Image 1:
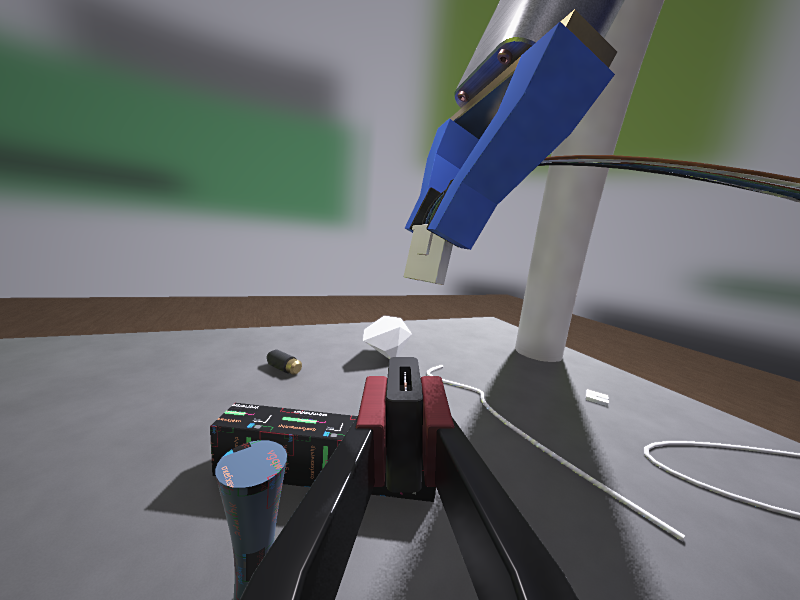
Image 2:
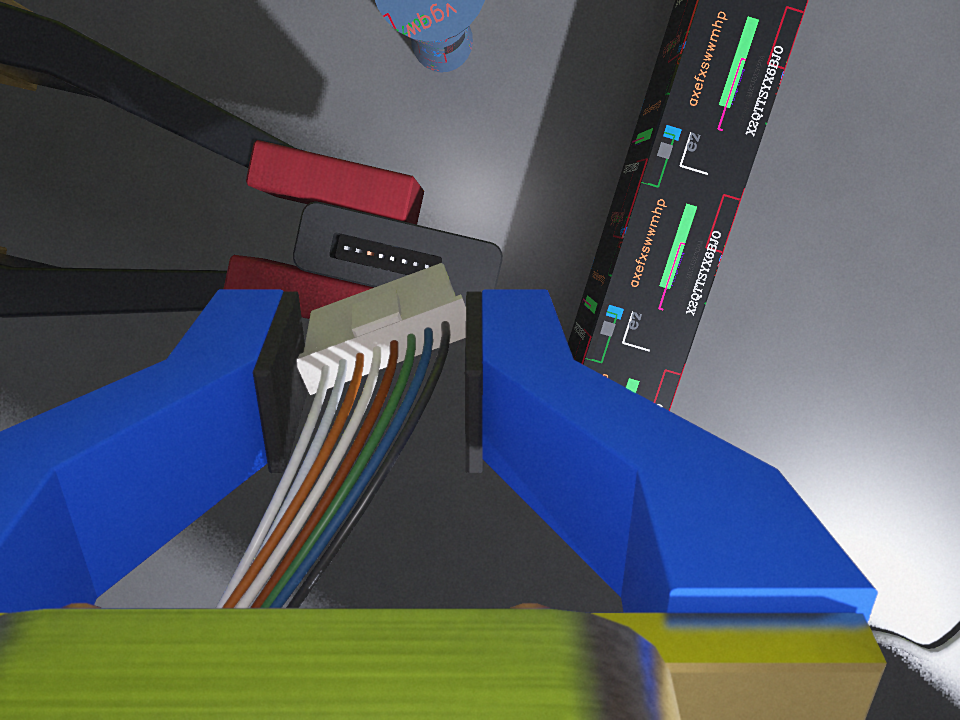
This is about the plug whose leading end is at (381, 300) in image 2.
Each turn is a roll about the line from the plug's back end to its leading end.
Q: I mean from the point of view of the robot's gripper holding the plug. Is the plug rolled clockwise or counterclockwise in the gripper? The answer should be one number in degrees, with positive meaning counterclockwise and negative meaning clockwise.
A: +19
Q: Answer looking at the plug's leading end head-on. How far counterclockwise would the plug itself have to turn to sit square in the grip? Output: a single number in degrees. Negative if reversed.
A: +19
